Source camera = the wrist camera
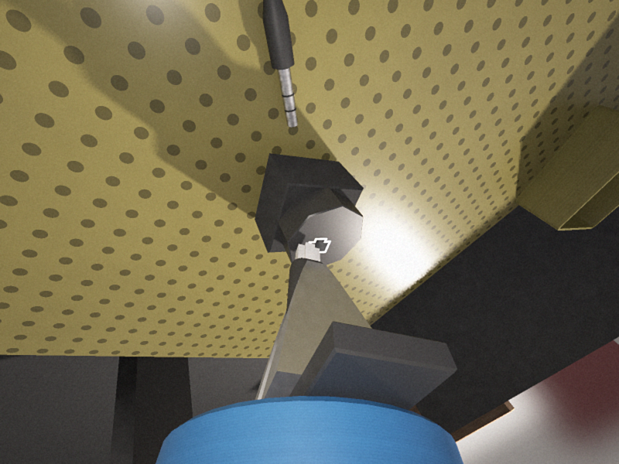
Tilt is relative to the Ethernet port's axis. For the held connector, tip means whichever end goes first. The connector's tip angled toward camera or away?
away
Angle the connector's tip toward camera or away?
toward
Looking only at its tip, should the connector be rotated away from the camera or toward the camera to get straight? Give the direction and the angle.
Toward the camera, 17.8°
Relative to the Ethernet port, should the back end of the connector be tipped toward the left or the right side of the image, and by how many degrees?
Toward the right side, 16.1 degrees
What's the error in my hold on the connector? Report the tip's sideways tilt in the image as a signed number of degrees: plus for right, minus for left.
16.1°
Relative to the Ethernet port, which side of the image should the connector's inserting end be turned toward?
Left
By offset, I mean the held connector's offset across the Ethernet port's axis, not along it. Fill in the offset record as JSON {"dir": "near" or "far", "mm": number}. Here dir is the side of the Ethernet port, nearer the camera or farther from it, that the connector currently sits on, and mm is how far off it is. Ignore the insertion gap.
{"dir": "near", "mm": 4.9}
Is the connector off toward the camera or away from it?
toward
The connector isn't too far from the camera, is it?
No, it isn't.
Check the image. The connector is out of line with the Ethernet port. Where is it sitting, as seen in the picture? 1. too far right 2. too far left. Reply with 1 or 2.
2
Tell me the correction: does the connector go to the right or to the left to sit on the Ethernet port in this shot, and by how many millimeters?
To the right, 5.8 millimeters
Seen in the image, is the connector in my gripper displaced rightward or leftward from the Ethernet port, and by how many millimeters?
Leftward, 5.8 mm
